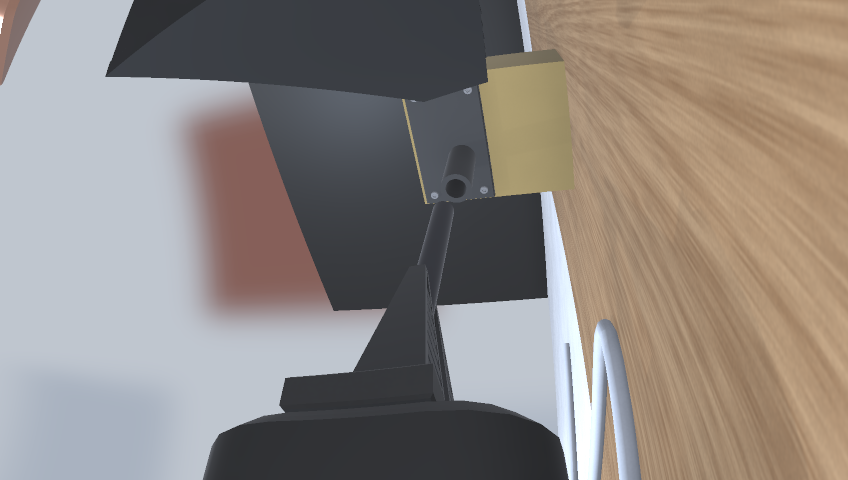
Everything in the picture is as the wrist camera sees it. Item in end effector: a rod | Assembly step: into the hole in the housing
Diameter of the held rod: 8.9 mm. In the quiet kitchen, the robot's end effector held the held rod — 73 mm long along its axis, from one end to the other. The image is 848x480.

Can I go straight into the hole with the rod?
No. Shift the rod 3.3 mm right and 1.6 mm away from the camera. Then push it straight in.
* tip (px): [443, 210]
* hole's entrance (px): [456, 188]
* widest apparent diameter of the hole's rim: 21 px
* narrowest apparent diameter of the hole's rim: 19 px
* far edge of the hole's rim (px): [454, 197]
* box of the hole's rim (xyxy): [445, 179, 466, 197]
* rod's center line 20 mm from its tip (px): [437, 235]
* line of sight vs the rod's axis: 29 deg
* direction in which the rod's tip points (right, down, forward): [0.15, -0.53, 0.84]
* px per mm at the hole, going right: 2.1
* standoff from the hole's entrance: 26.0 mm
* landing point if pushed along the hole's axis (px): [449, 184]
